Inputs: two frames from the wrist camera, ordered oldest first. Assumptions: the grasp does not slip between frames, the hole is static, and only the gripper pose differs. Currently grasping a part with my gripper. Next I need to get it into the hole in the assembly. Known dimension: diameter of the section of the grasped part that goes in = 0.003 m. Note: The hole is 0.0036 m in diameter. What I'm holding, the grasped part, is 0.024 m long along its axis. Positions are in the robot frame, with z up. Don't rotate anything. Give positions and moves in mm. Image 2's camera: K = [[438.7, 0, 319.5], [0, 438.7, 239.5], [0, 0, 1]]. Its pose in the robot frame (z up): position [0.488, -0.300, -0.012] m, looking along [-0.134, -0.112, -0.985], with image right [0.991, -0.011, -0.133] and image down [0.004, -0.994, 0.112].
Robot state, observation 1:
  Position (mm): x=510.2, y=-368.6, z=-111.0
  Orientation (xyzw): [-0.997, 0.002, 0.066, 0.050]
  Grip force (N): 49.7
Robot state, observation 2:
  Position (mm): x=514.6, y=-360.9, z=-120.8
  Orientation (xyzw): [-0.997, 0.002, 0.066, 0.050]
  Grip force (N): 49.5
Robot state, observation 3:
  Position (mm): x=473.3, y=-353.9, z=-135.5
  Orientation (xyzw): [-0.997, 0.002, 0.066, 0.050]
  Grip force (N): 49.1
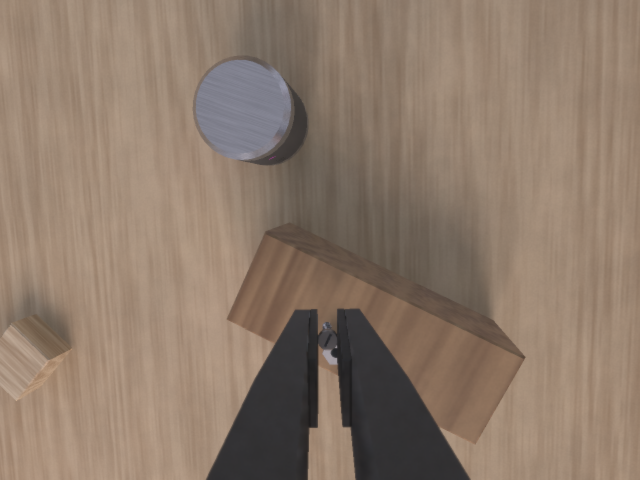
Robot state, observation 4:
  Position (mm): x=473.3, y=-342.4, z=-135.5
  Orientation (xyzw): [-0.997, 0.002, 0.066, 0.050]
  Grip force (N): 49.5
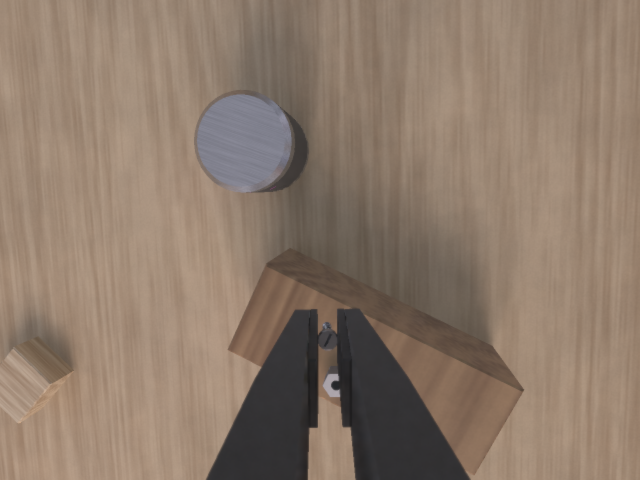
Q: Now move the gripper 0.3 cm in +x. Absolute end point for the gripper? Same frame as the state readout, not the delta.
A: x=476.3, y=-342.4, z=-135.5
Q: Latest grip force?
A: 49.5 N
